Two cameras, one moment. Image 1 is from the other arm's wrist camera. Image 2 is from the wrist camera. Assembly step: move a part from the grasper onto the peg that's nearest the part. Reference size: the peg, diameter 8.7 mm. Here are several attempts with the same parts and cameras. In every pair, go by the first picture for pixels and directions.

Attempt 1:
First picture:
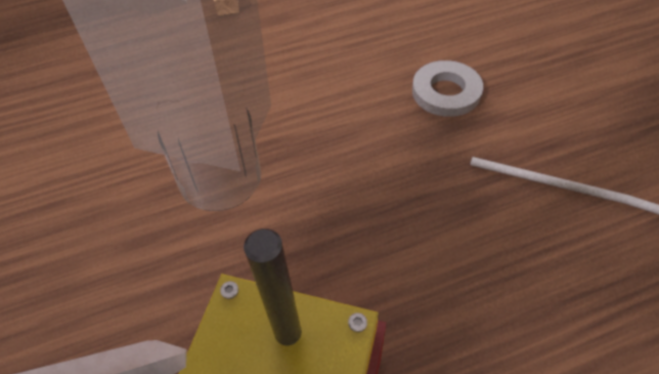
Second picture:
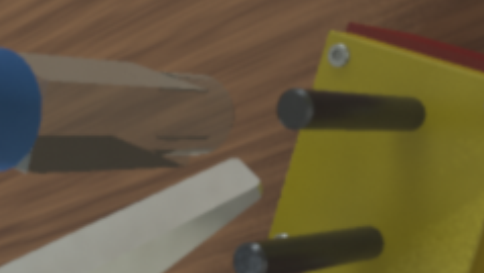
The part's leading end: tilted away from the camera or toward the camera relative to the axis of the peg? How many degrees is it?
away, 0.8°
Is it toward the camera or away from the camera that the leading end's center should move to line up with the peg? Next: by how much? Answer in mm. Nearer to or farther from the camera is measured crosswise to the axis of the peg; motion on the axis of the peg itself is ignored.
away, 0.5 mm
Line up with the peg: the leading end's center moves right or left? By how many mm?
right, 4.0 mm
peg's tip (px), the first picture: (262, 242)
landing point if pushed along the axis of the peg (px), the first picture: (245, 250)
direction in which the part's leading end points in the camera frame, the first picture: [0.02, 0.58, 0.82]

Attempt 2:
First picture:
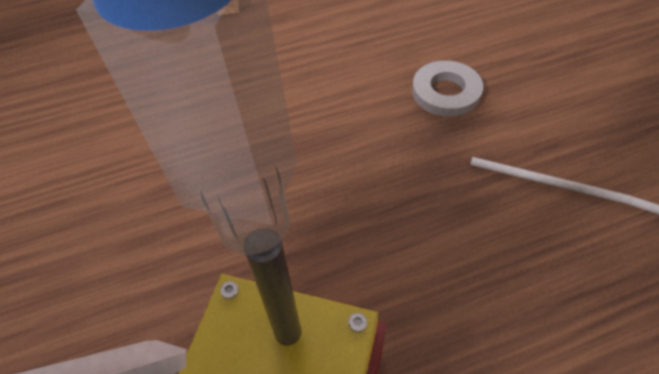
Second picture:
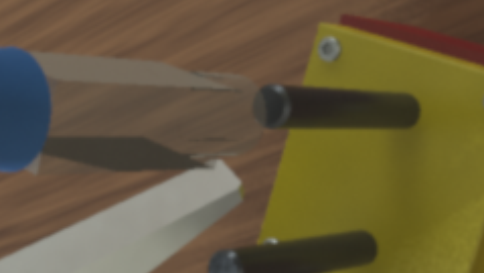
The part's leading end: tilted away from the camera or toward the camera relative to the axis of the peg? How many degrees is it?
toward, 0.5°
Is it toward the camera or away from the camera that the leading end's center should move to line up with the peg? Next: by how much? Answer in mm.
away, 1.7 mm
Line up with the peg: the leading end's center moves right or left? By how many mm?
right, 0.5 mm
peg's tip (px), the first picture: (262, 242)
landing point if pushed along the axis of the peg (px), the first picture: (261, 250)
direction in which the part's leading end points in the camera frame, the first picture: [0.08, 0.58, 0.81]

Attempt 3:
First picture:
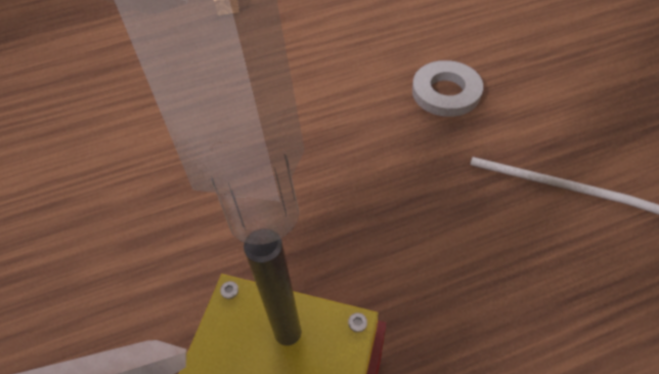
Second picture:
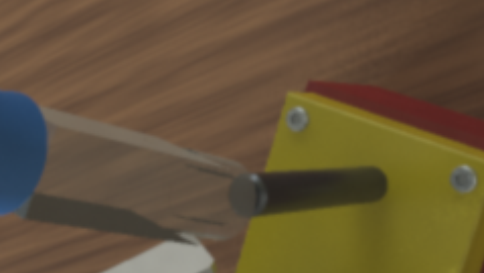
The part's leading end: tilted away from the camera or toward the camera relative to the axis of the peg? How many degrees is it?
toward, 10.6°
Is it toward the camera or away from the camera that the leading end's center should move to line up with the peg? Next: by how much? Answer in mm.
away, 0.6 mm
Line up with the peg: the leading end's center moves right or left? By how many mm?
left, 1.8 mm
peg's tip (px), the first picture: (262, 242)
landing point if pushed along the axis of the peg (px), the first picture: (270, 243)
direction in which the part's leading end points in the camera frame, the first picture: [0.12, 0.71, 0.70]

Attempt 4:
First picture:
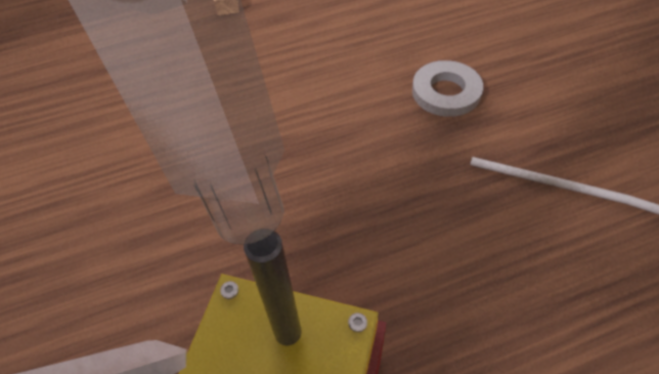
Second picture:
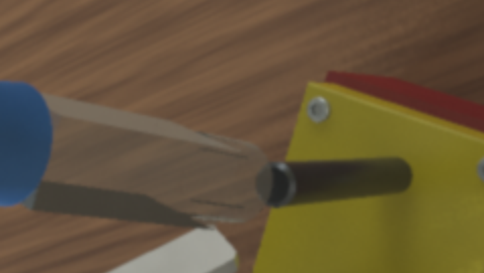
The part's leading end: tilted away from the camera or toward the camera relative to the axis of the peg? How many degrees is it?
toward, 9.3°
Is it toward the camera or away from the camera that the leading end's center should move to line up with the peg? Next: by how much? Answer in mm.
toward, 1.2 mm
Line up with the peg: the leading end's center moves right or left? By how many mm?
right, 1.0 mm
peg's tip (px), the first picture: (262, 242)
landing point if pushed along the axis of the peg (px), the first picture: (256, 239)
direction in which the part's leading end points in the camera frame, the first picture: [0.17, 0.67, 0.72]

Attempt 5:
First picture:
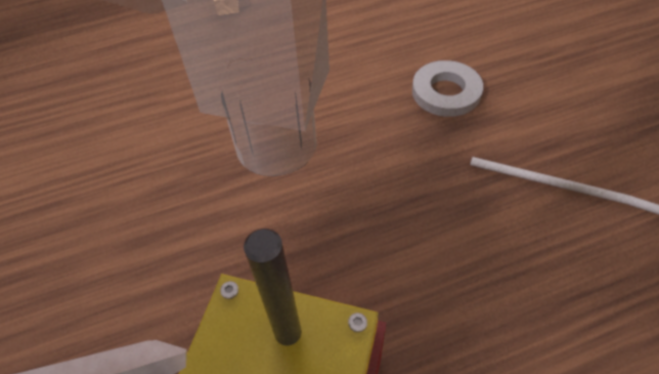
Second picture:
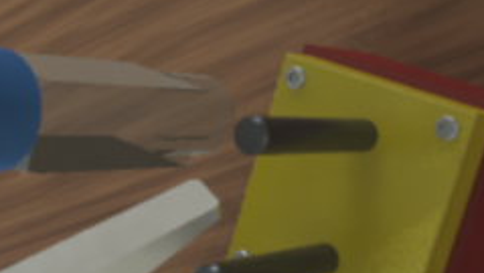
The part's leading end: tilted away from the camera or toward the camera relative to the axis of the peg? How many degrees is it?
0.0°
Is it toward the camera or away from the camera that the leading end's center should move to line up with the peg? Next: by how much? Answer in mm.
toward, 2.6 mm
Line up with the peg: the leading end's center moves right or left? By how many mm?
left, 7.2 mm
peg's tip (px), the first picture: (262, 242)
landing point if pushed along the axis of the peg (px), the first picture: (291, 225)
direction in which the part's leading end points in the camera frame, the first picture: [0.05, 0.58, 0.81]
